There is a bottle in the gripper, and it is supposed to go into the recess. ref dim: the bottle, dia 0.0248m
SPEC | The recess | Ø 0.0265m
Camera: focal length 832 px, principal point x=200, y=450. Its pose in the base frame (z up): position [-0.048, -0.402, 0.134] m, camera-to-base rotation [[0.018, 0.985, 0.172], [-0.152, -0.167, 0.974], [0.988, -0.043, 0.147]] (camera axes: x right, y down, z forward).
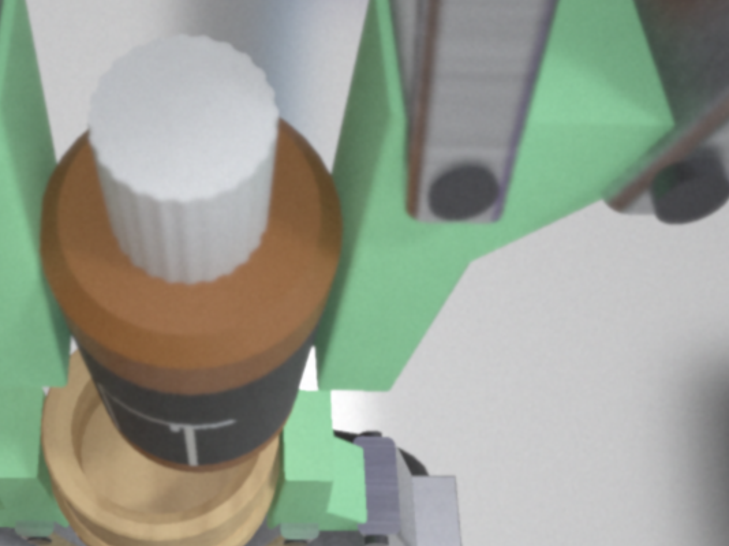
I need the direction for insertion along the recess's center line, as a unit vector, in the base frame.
[0.47, 0.88, 0.12]
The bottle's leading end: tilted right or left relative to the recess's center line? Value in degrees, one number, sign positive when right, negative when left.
1.6
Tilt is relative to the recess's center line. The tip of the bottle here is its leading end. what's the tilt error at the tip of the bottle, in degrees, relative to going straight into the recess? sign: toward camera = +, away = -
-4.2°
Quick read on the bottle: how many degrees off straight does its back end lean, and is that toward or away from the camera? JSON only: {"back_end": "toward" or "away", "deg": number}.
{"back_end": "toward", "deg": 4.2}
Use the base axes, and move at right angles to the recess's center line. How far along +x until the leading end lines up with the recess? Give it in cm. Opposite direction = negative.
-0.02
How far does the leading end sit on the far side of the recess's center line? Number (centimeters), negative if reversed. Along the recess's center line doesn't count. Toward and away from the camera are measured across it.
-0.04
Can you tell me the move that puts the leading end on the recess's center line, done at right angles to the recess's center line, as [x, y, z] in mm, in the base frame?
[-0.2, 0.9, -5.7]
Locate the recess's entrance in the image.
x=160, y=422
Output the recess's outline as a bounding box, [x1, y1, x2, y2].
[69, 340, 250, 509]
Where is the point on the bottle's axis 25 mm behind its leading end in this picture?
x=194, y=301
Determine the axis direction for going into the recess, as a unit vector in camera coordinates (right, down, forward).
[0.00, 0.31, 0.95]
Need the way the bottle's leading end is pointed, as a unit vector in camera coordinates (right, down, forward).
[0.02, 0.24, 0.97]
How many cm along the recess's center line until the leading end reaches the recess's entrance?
1.54 cm
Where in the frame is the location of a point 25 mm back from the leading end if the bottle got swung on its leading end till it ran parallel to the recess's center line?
x=200, y=284
